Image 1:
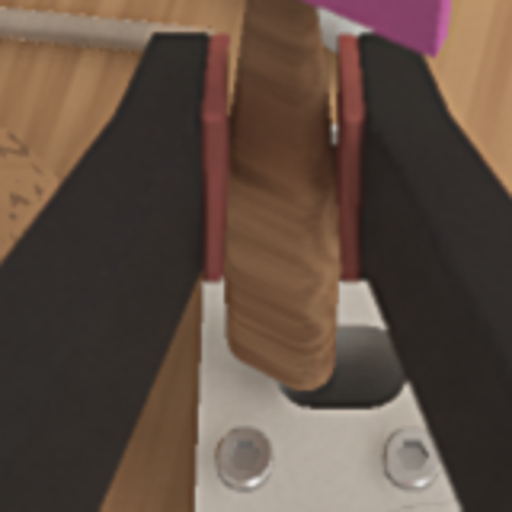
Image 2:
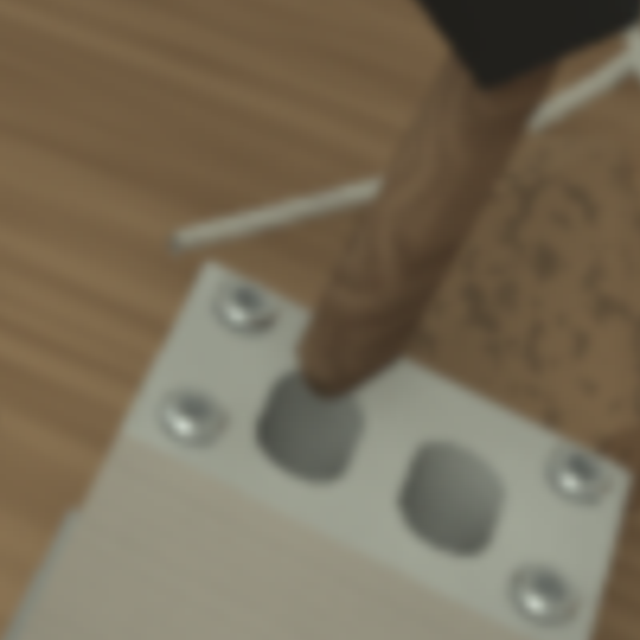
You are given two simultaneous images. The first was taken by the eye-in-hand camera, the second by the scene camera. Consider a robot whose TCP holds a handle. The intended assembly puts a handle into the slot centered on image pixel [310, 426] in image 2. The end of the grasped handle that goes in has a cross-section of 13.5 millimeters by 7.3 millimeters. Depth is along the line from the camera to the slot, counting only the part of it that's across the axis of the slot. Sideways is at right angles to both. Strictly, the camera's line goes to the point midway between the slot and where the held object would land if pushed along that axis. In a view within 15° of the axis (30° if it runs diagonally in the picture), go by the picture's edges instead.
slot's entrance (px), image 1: [340, 366]
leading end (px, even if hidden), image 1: [280, 361]
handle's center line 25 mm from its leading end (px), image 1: [280, 266]
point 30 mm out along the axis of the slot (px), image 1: [348, 251]
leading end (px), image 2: [333, 379]
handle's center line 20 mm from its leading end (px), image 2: [411, 234]
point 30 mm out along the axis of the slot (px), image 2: [430, 203]
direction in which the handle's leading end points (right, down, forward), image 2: [-0.34, 0.77, 0.54]
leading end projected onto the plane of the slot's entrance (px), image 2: [330, 385]
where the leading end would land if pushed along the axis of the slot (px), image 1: [280, 364]

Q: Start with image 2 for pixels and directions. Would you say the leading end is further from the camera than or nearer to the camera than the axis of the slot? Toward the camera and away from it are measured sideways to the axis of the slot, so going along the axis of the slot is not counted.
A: further

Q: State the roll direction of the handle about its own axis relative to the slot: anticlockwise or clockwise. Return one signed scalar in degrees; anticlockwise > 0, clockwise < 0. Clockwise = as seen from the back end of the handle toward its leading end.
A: -27

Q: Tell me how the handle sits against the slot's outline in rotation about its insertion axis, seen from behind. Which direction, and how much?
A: Clockwise, 27 degrees

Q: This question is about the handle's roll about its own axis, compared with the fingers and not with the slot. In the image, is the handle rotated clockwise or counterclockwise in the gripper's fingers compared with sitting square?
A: clockwise

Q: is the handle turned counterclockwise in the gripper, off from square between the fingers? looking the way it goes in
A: no
